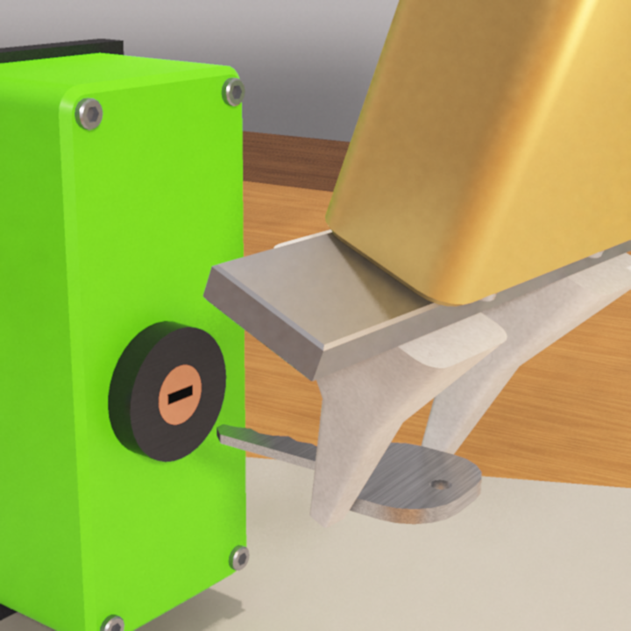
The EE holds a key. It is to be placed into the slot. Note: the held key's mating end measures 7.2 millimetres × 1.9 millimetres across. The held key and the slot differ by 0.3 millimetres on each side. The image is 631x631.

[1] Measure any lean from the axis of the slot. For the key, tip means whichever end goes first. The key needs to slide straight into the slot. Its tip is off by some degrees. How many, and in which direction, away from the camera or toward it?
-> 4 degrees, toward the camera.
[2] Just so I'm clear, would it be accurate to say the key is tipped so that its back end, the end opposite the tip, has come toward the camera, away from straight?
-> No
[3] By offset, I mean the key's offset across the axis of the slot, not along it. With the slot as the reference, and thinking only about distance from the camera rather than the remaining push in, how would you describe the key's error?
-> Closer to the camera than the target
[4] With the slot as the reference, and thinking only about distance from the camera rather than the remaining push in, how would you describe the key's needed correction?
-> Further from the camera
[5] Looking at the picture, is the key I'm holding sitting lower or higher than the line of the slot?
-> lower
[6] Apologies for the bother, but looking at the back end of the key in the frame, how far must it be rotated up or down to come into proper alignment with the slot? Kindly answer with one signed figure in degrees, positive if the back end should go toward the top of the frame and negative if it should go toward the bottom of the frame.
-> -2°
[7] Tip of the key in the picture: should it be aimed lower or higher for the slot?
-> higher
